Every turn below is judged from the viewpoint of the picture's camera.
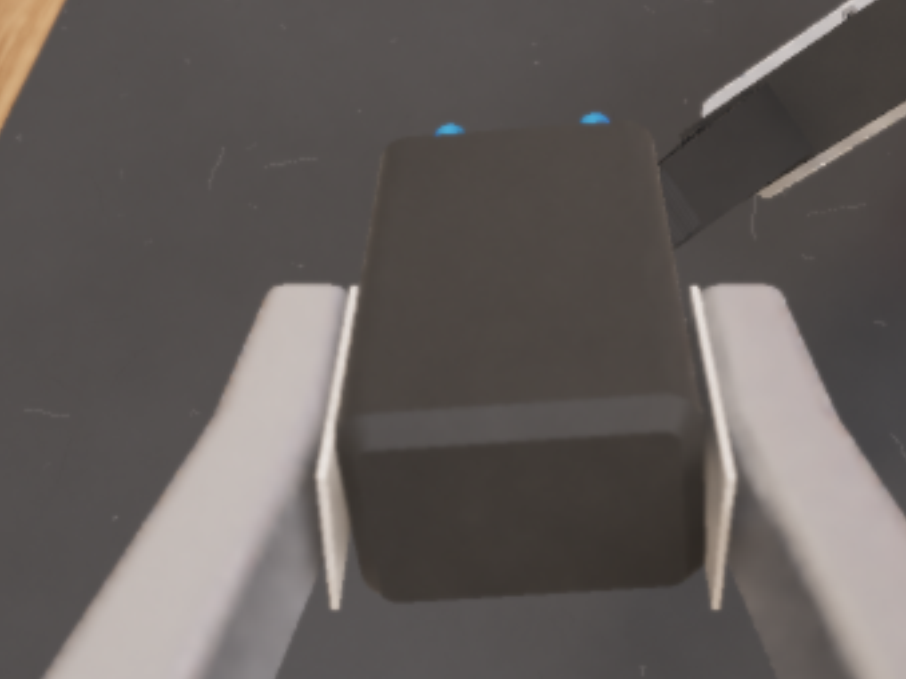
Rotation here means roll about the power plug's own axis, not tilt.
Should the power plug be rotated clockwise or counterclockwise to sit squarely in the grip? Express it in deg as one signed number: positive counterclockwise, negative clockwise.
-5.2
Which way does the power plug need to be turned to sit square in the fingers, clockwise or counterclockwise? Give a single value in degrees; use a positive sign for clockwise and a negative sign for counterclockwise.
5.2
